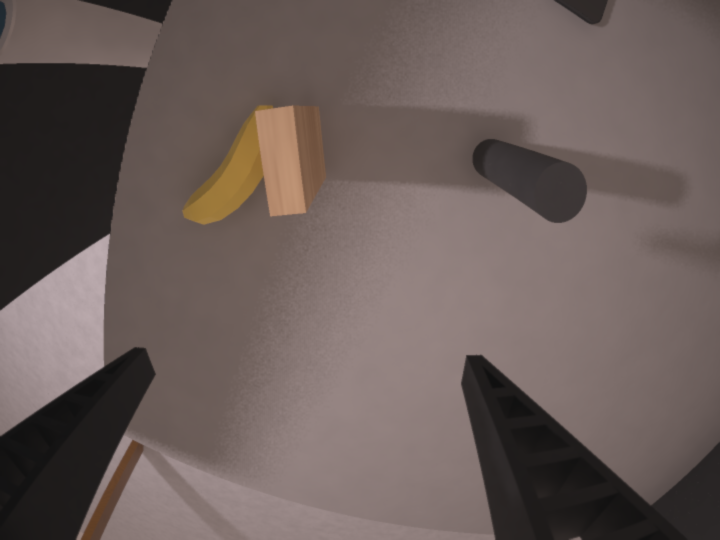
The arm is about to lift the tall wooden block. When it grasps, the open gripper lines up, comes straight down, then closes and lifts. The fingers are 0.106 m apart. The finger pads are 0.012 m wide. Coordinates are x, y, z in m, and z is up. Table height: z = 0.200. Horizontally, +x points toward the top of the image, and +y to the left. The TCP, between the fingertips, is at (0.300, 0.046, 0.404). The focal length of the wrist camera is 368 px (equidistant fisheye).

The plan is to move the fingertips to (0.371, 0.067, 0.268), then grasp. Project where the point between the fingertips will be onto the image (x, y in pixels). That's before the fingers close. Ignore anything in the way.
(293, 119)

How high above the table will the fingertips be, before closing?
0.068 m

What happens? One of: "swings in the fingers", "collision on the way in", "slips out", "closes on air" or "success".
success

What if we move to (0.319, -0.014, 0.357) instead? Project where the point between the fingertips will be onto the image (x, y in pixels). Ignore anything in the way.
(459, 257)

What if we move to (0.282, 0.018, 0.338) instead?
(376, 313)
